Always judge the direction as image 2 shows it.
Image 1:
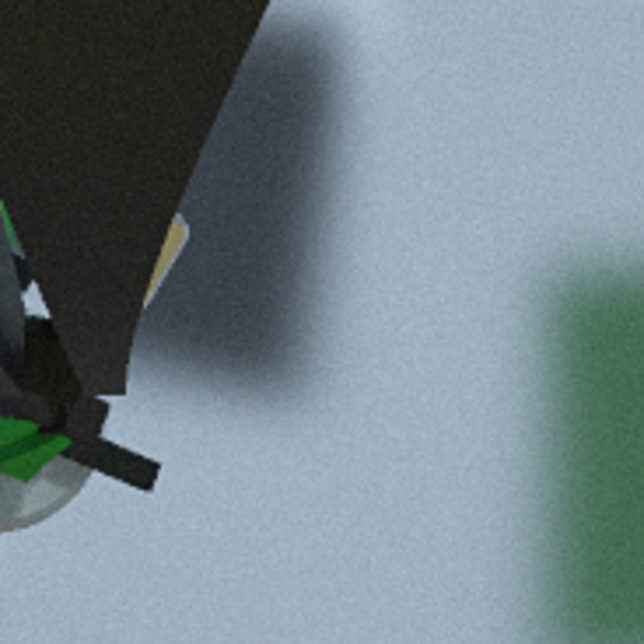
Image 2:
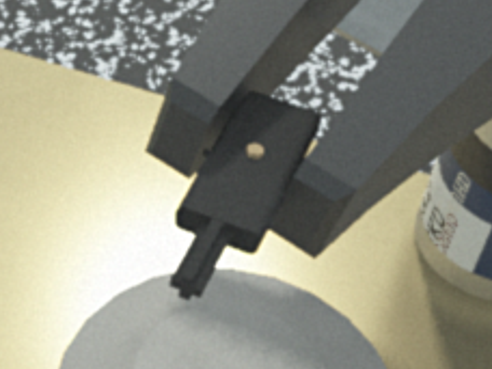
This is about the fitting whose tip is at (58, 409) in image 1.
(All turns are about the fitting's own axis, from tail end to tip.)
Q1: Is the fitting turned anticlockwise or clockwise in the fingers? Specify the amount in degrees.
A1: Anticlockwise, 10 degrees
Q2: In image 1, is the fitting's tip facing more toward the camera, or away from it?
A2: Away
